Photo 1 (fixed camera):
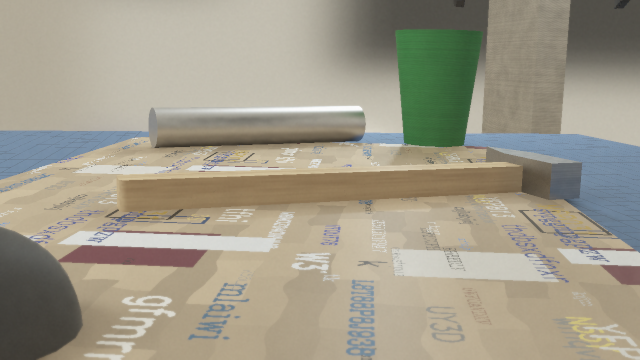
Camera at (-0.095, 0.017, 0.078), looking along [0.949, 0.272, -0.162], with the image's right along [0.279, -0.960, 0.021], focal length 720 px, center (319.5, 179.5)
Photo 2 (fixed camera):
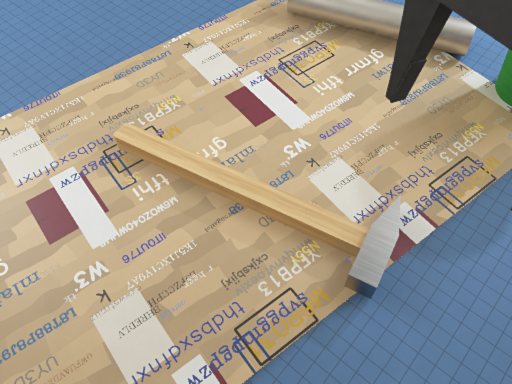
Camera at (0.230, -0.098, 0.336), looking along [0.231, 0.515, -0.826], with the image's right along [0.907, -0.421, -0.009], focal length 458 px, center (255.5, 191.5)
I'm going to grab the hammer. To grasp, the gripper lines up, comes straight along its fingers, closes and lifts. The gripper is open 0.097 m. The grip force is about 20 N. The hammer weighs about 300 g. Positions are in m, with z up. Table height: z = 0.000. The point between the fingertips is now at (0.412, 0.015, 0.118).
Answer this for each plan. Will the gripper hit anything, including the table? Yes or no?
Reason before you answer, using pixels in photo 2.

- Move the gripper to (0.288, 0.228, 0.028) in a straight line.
Path of the gripper's tip: (452, 149) to (170, 97)
Height above the table: 0.118 m to 0.028 m
Nothing is in the way.
Answer: No
